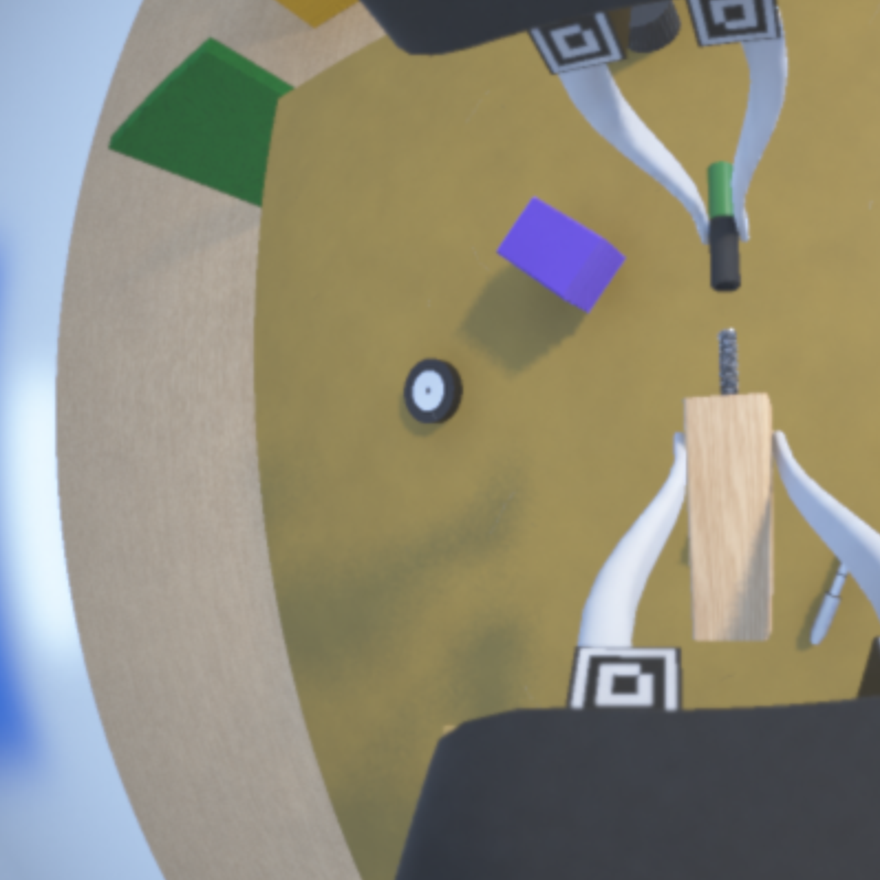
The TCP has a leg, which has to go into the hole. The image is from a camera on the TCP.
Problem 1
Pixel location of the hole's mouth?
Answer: (725, 287)

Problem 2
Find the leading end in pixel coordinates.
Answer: (727, 332)

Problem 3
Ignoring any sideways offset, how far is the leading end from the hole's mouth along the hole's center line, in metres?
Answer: 0.016 m

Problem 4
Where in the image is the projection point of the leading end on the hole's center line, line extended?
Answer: (727, 332)

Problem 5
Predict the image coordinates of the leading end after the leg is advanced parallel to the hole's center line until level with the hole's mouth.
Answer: (725, 286)
